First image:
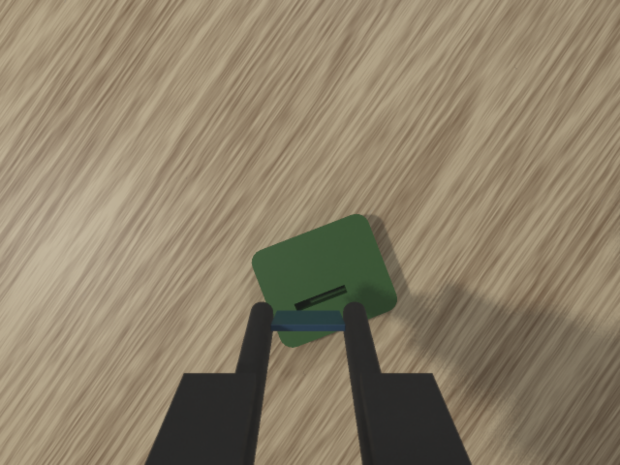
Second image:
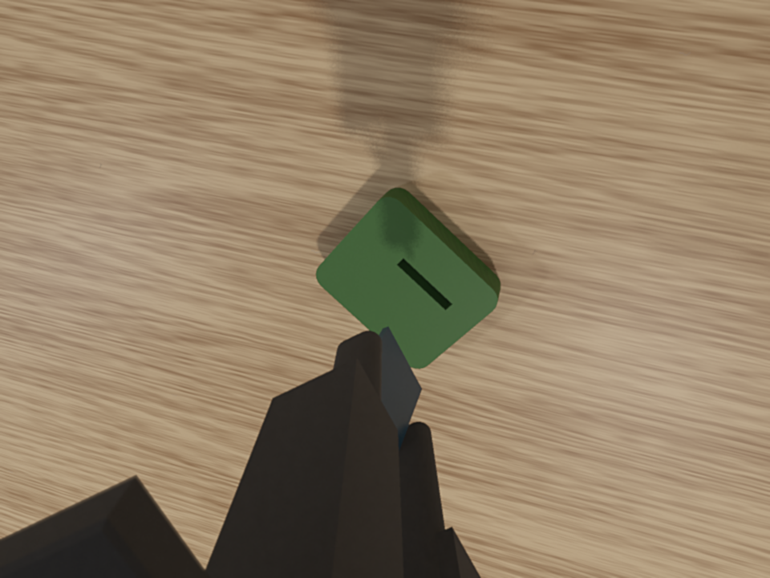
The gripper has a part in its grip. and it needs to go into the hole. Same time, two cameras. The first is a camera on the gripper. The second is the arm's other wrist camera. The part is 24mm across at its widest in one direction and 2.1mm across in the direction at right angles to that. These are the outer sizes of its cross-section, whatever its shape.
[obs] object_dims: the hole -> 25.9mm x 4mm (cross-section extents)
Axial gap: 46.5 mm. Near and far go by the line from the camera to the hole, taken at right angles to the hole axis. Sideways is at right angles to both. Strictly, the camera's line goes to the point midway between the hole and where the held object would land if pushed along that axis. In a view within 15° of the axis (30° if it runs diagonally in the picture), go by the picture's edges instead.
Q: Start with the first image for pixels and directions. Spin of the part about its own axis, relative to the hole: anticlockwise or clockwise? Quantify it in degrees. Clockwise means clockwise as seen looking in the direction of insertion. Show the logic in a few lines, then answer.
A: Across its leading end, its midline runs from [277, 312] to [339, 312]
Matched to the hole, that would run from [279, 324] to [337, 301]
So it's rolled about 21° clockwise
Answer: 21° clockwise
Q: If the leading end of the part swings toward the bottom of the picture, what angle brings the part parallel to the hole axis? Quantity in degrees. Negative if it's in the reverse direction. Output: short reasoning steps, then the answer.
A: Leading end at [308, 312]
30 mm back along its center line: [308, 327]
If it were straight, that would be at [308, 327]
The difference has a component of 0.0 px toward the bottom of the picture
At about 3.08 px/mm, that's 0.0 / 3.08 = 0.0 mm
Its tail end leans asin(0.0 / 30) = 0° that way
Answer: 0
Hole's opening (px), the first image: [320, 298]
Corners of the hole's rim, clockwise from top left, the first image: [294, 304], [344, 284], [347, 292], [297, 312]
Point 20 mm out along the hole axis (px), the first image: [321, 304]
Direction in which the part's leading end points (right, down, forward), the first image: [0.00, 0.01, 1.00]
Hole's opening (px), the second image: [424, 284]
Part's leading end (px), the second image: [402, 358]
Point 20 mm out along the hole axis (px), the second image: [413, 306]
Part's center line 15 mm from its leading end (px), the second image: [391, 384]
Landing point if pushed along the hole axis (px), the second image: [431, 298]
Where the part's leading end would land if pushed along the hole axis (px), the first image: [308, 298]
